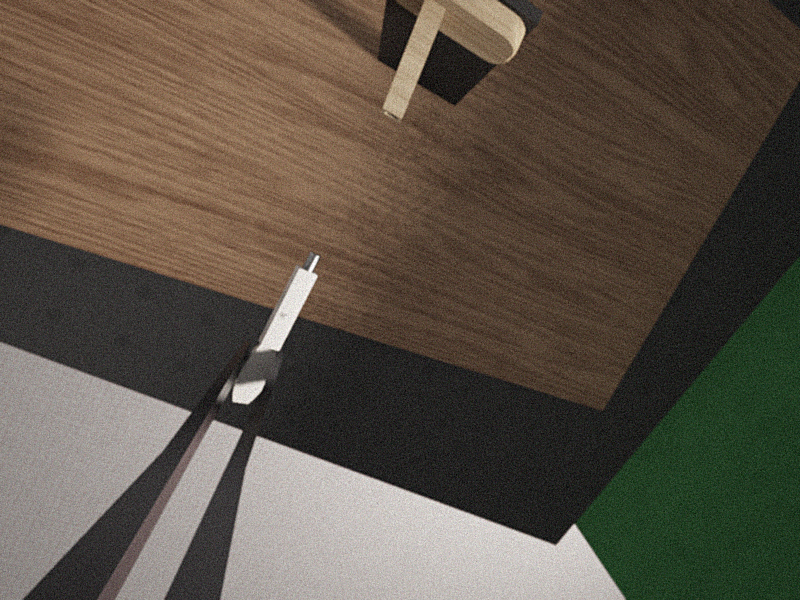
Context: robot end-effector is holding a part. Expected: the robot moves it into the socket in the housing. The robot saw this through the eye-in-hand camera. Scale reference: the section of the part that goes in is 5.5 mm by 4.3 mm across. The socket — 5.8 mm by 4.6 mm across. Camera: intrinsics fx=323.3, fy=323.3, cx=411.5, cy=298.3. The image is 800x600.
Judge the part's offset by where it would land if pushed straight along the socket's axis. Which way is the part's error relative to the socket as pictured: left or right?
Left

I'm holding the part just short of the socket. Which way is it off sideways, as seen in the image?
Left.

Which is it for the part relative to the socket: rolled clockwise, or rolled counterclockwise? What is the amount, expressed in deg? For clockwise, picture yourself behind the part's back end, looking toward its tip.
Can't tell exactly from this view: probably between 40° clockwise and 3° clockwise. A closer look or another angle would help.

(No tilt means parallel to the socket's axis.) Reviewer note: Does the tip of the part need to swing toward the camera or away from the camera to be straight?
The tip needs to swing 4° toward the camera.

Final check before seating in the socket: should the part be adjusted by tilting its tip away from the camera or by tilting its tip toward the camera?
It should be adjusted by tilting its tip 4° toward the camera.

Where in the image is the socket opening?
(391, 116)

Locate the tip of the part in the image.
(315, 253)

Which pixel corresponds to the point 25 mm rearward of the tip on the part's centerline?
(291, 300)

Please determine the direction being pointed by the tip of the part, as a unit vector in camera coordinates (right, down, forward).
[0.48, -0.87, -0.10]

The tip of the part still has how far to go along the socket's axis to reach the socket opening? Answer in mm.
68.0 mm

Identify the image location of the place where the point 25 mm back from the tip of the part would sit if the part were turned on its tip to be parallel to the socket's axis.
(297, 301)

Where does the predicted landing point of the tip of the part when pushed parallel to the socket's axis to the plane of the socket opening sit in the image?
(372, 104)

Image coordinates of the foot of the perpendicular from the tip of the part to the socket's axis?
(334, 260)
